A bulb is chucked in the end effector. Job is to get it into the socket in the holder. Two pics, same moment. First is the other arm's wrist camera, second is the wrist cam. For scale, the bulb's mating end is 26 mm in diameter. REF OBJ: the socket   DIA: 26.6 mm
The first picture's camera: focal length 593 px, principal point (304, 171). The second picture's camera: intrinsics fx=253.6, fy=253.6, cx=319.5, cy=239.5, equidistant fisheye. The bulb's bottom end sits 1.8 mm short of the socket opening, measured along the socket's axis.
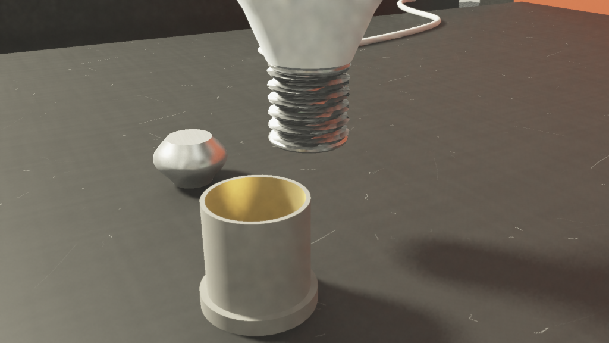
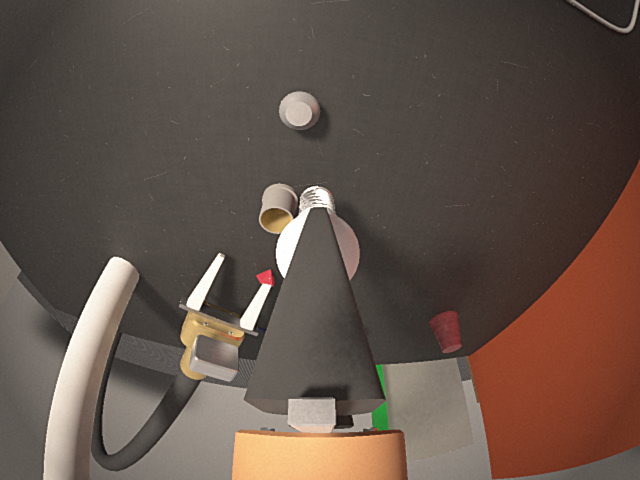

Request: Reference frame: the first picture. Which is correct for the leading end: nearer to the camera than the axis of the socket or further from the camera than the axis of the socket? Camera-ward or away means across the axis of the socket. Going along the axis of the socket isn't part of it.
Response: further

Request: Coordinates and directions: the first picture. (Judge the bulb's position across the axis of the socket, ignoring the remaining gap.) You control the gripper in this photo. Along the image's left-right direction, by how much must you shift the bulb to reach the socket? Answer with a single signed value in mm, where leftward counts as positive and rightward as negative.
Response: +15.5 mm

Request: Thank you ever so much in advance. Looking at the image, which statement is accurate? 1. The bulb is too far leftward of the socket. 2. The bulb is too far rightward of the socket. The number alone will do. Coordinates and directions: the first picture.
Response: 2

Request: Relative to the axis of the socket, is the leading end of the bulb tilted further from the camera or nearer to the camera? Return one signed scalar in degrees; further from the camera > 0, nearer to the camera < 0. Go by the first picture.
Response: -1.0

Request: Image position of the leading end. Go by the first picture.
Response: (308, 140)

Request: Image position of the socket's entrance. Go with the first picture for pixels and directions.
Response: (255, 197)

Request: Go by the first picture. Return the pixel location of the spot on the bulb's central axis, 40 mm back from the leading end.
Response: (309, 11)

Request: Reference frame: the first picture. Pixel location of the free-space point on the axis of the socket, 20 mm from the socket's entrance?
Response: (252, 125)

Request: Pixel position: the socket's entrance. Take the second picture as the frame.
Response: (276, 220)

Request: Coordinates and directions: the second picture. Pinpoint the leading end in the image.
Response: (316, 199)

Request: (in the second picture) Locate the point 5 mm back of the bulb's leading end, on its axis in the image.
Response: (316, 203)

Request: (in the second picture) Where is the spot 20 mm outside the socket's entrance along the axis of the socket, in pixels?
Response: (273, 237)

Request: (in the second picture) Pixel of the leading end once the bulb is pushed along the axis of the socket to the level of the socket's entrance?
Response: (316, 198)

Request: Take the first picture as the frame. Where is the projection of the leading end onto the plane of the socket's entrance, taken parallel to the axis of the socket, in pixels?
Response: (308, 145)

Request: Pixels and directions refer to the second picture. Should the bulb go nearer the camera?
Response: No
